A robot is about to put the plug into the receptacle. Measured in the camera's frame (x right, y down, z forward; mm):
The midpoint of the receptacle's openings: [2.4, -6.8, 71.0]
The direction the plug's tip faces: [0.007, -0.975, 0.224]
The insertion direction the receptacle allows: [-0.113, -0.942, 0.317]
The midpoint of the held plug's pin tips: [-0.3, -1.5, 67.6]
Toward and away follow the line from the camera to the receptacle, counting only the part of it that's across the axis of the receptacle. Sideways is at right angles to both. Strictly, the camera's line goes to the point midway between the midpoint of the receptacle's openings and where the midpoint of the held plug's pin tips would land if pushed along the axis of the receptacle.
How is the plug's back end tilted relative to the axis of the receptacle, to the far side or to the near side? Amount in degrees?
Far side, 5°

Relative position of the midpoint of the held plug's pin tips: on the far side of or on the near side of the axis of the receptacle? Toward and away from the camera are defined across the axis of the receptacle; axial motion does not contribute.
Near side

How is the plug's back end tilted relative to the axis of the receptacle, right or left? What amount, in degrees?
Left, 7°

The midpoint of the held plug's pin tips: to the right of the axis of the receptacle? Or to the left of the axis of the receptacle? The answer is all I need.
Left
